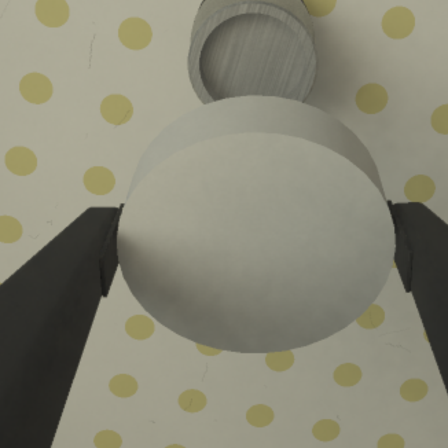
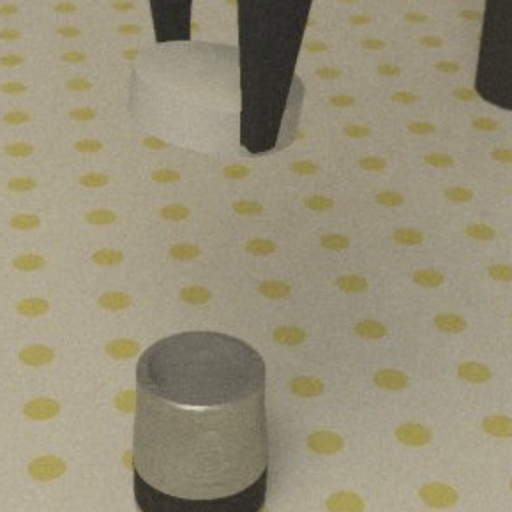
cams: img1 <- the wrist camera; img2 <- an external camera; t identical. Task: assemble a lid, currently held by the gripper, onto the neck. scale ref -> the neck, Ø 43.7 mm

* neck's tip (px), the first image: (253, 65)
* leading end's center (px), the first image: (256, 206)
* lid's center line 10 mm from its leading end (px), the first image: (256, 239)
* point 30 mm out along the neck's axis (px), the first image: (253, 94)
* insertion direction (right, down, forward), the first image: [-0.03, -0.27, 0.96]
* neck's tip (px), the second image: (200, 367)
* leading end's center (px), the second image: (212, 118)
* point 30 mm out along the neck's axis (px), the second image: (201, 292)
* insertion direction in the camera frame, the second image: [-0.03, 0.78, 0.63]
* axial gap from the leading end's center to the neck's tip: 90.4 mm
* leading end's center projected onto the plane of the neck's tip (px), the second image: (209, 363)
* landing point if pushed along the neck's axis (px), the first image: (255, 76)
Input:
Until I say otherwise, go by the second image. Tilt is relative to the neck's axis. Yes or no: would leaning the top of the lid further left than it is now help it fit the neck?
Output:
yes
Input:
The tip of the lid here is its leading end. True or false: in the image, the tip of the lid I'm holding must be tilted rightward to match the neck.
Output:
True
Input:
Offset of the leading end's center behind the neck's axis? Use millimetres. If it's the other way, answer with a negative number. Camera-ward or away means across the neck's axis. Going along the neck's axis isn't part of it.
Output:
2.3
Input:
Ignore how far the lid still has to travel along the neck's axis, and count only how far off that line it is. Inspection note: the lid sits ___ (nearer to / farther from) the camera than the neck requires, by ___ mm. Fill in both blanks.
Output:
Farther from, 2.3 mm
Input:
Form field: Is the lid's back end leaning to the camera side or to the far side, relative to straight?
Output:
The back end leans 3° to the far side.
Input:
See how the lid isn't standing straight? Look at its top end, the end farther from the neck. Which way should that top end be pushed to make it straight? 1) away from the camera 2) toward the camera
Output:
2
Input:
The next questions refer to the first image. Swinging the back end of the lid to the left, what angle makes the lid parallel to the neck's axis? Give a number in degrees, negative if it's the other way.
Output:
-1
